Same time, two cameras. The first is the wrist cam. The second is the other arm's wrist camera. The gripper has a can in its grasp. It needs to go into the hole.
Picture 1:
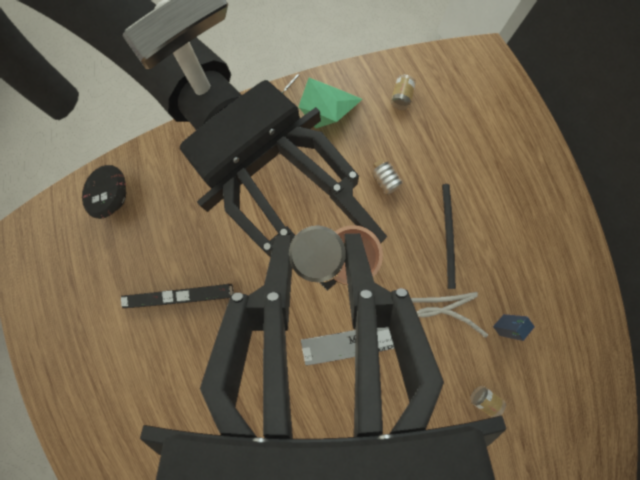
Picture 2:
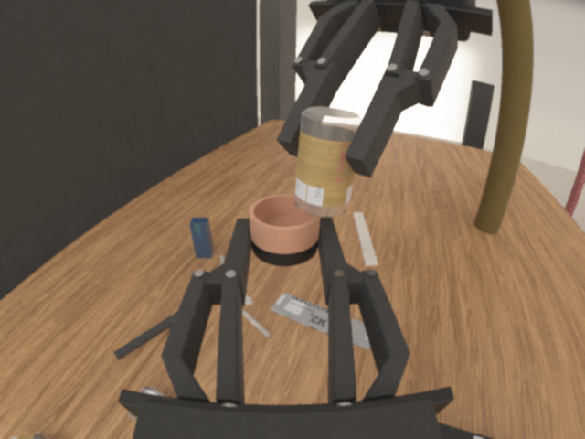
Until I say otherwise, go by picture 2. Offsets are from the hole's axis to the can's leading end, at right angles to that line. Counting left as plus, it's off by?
-19 mm

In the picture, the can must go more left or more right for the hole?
More left

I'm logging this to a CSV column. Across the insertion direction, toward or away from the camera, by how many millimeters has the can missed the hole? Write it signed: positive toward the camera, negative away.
9

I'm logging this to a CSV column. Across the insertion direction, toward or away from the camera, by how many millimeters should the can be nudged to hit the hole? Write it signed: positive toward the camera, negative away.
-9

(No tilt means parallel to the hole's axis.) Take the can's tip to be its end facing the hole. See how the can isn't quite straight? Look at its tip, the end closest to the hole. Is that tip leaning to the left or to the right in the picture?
Left
